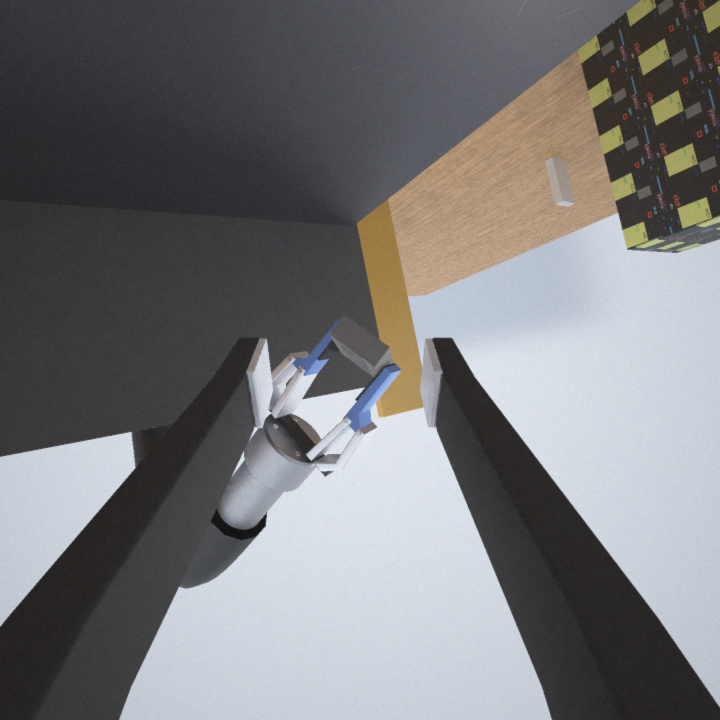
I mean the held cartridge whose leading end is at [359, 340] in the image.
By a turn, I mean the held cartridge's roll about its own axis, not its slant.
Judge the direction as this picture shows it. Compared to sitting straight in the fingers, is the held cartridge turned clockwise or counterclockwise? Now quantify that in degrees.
Counterclockwise, 9 degrees

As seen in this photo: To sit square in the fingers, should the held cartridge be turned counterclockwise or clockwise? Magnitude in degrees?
Clockwise, 9 degrees
